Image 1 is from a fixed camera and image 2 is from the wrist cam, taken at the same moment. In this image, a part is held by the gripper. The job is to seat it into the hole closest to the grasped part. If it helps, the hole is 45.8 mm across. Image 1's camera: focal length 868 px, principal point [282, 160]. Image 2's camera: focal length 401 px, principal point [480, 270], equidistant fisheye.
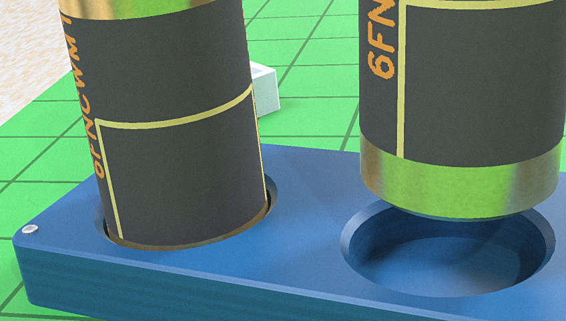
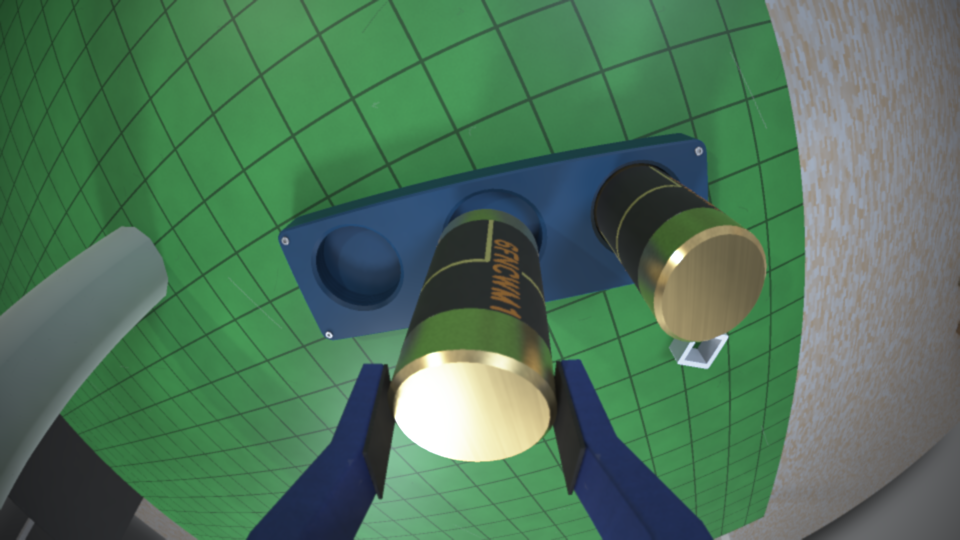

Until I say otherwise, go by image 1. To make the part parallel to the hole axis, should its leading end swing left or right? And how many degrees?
4 deg right
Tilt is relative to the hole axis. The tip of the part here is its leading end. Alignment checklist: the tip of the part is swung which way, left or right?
left
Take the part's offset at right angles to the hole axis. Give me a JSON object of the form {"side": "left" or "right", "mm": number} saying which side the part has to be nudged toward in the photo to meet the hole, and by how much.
{"side": "left", "mm": 3.0}
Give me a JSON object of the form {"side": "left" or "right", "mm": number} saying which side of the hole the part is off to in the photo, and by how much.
{"side": "right", "mm": 3.0}
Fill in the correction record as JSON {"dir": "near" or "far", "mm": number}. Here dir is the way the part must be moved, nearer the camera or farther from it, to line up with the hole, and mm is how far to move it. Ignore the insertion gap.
{"dir": "far", "mm": 1.7}
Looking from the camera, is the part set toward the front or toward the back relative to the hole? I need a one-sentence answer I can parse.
It is set toward the front.
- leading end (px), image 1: [456, 178]
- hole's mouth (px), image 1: [445, 236]
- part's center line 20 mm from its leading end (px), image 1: [460, 95]
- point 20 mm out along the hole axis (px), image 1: [442, 159]
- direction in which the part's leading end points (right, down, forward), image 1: [0.04, 0.90, 0.43]
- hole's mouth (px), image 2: [494, 239]
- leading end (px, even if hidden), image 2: [487, 254]
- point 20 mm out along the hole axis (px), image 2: [495, 258]
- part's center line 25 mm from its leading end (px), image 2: [484, 284]
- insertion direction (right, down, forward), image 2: [0.01, -0.46, 0.89]
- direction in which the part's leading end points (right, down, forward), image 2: [0.06, -0.49, 0.87]
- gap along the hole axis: 16.1 mm
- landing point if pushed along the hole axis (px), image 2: [487, 239]
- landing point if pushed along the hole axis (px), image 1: [458, 240]
